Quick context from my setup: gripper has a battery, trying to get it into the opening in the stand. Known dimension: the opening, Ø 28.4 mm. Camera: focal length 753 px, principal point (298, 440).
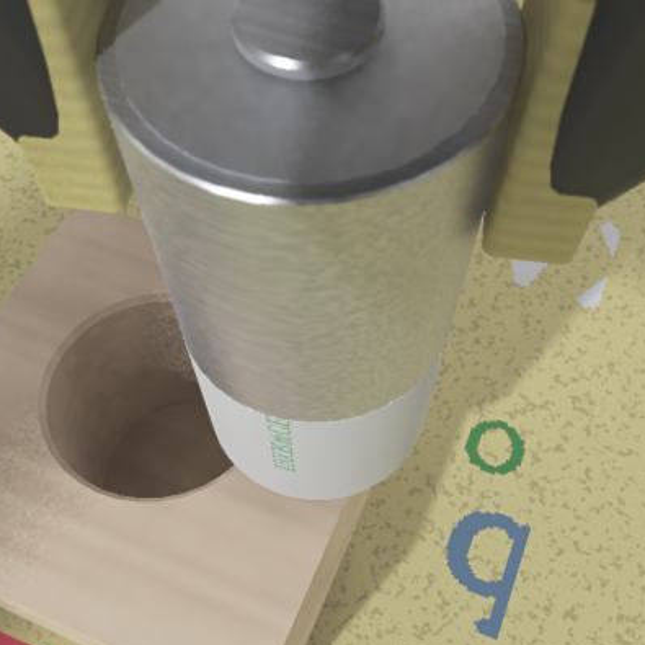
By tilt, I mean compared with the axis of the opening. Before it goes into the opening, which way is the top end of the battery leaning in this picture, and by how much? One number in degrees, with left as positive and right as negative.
2°
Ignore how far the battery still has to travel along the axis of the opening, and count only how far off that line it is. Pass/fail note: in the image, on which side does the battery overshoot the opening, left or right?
Right
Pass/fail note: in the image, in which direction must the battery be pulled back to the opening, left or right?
Left
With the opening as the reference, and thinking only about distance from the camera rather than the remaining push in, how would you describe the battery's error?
Closer to the camera than the target
